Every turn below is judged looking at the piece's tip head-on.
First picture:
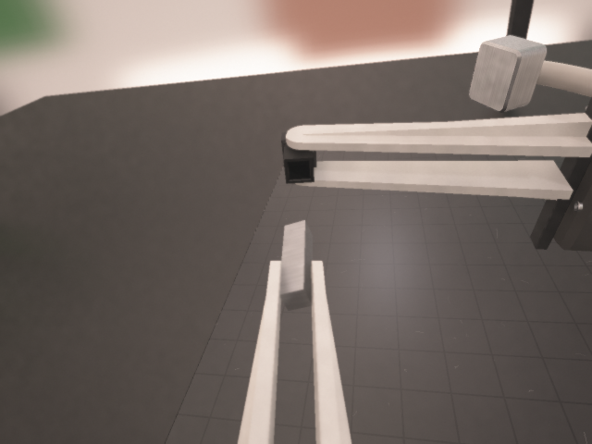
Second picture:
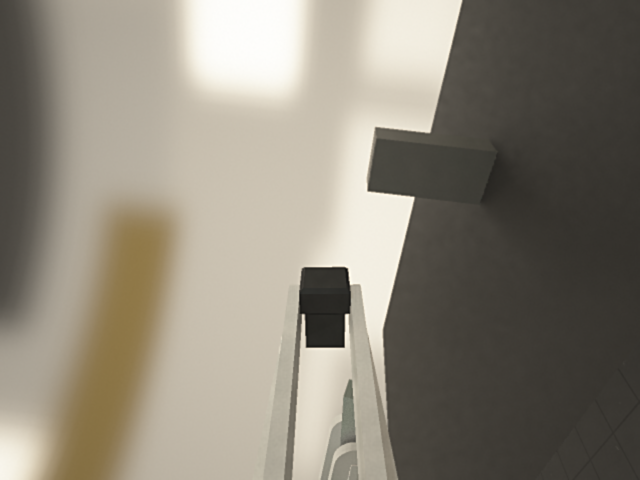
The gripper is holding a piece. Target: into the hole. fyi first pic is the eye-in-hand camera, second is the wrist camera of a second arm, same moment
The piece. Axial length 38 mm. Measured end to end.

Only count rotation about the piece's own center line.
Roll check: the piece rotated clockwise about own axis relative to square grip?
yes
